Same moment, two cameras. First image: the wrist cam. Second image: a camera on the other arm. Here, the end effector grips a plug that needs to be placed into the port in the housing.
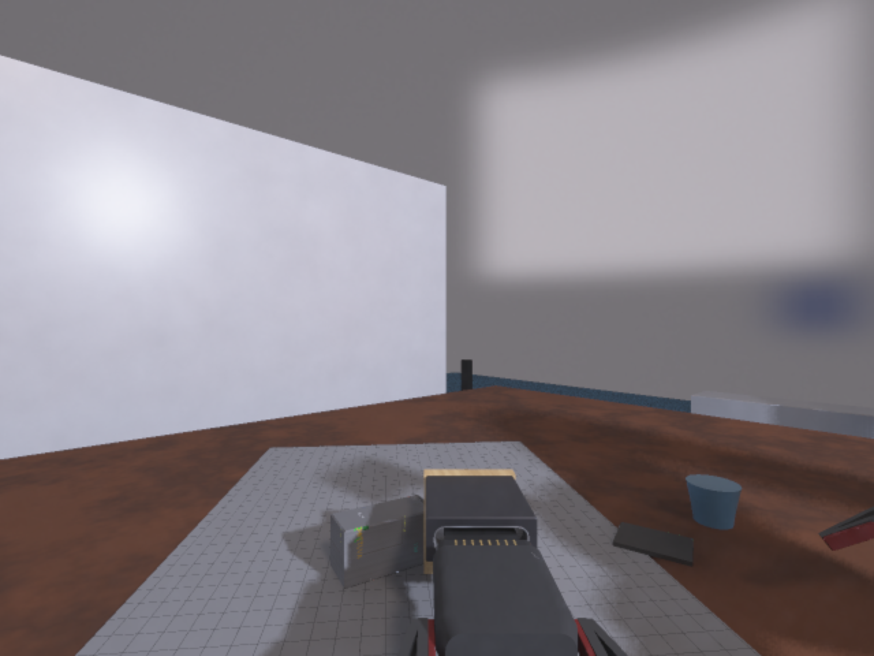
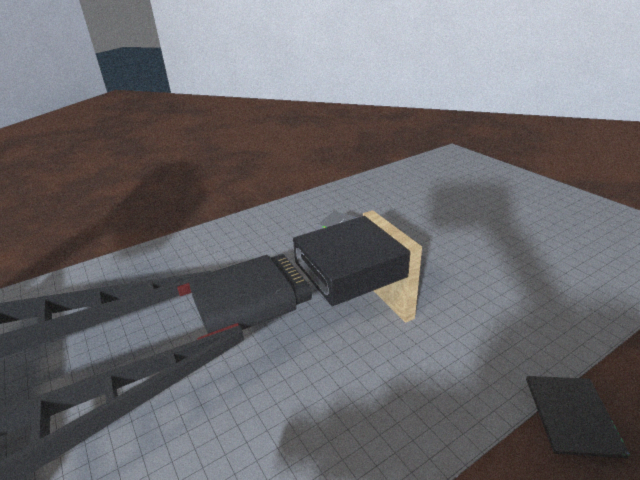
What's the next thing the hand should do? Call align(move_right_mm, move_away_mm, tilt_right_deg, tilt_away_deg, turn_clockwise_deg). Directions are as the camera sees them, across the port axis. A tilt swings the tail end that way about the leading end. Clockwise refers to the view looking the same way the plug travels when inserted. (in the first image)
align(0.0, 0.0, 0, 0, 0)
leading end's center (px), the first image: (484, 551)
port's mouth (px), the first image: (481, 539)
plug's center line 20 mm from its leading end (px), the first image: (494, 592)
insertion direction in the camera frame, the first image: [0.00, 0.00, 1.00]
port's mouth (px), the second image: (311, 270)
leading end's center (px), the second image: (296, 275)
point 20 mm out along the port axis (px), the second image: (268, 285)
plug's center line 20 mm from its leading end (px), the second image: (252, 290)
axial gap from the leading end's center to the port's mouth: 7.1 mm
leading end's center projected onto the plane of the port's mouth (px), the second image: (311, 270)
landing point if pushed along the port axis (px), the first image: (481, 540)
